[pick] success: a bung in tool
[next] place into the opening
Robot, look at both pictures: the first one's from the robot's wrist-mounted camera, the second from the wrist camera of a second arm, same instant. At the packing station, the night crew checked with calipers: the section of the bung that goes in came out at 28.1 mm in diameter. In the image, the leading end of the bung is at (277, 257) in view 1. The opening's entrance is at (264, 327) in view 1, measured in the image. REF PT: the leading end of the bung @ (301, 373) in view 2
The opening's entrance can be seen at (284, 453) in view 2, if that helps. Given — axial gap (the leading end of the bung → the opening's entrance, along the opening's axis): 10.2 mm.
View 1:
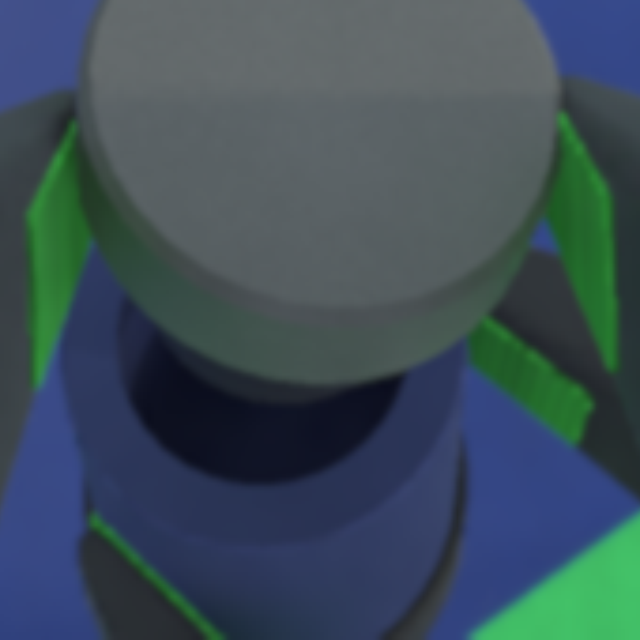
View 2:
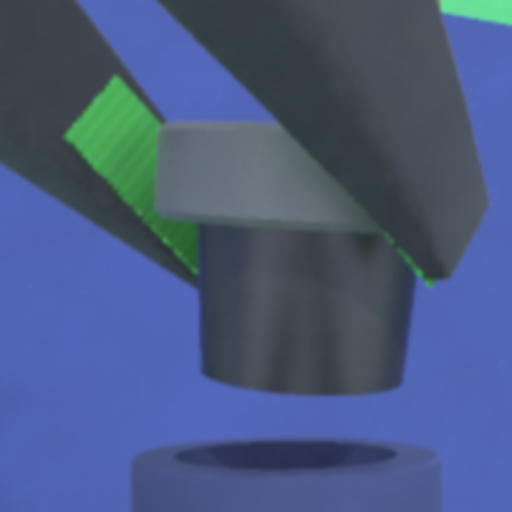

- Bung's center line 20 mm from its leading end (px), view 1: (307, 145)
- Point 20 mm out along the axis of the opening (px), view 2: (282, 297)
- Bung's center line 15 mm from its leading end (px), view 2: (307, 257)
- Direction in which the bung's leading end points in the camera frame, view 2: [-0.05, 0.99, 0.09]
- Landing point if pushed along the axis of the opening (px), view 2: (302, 453)
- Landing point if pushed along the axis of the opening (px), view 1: (281, 311)
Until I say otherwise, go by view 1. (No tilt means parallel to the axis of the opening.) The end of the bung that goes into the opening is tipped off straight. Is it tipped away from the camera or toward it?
away
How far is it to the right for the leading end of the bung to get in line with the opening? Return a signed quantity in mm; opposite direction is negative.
-1.8
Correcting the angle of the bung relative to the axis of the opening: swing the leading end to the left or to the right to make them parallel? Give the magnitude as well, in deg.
9° right
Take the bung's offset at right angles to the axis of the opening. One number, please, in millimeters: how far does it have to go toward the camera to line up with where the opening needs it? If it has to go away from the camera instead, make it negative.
+1.4 mm
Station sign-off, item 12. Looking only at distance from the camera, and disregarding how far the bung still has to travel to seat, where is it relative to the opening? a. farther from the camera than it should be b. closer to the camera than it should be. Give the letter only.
a
